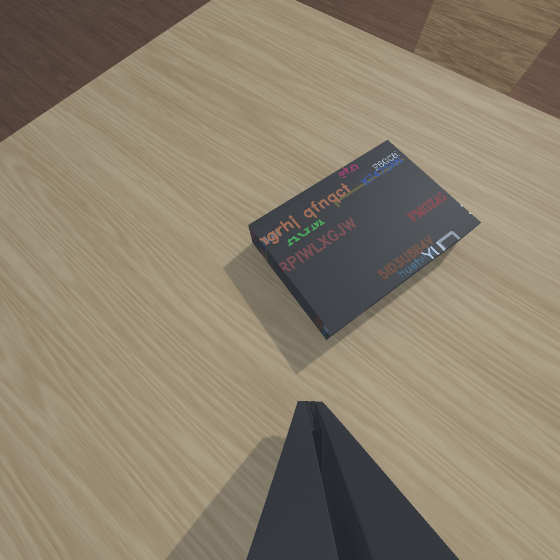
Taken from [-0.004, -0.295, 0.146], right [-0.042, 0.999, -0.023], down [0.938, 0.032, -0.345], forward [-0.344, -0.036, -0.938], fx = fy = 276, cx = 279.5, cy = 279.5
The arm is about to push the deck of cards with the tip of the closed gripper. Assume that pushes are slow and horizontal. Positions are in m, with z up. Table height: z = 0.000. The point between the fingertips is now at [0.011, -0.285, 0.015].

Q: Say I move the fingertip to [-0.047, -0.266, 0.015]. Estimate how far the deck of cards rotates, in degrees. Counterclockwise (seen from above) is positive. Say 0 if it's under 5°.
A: 0

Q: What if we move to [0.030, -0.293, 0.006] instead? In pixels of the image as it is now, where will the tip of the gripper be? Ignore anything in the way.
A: [288, 465]
